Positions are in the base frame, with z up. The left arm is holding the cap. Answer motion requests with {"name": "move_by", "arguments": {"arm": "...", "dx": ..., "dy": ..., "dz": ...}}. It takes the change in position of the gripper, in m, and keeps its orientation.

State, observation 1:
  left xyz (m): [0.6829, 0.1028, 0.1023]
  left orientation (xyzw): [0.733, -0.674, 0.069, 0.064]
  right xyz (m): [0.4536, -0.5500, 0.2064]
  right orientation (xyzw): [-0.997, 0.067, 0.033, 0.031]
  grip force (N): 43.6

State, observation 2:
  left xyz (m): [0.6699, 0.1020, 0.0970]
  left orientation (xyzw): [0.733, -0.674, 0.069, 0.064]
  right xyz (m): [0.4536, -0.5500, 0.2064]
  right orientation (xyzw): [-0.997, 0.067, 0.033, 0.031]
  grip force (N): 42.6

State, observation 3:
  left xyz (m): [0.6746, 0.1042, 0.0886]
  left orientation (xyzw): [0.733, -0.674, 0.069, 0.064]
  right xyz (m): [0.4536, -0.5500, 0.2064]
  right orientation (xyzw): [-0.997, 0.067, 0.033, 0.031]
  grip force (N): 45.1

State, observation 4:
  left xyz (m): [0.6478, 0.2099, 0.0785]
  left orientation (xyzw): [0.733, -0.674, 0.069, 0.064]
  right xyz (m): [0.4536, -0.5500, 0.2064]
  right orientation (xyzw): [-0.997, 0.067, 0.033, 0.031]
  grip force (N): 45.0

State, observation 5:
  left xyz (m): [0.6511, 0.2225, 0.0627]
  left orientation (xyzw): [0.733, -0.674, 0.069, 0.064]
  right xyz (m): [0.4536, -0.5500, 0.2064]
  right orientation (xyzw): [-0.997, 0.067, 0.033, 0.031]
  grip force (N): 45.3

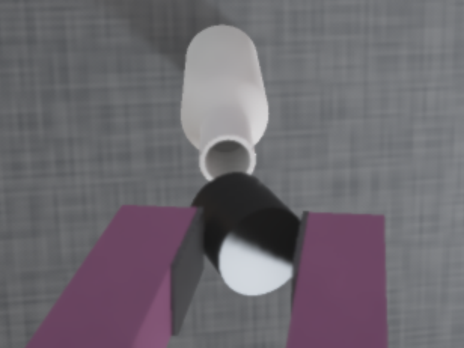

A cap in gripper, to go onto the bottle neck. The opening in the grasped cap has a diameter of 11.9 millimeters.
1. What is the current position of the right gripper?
[0.4536, -0.5500, 0.2064]
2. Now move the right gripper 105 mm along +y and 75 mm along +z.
{"name": "move_by", "arguments": {"arm": "right", "dx": 0.0000, "dy": 0.1050, "dz": 0.0750}}
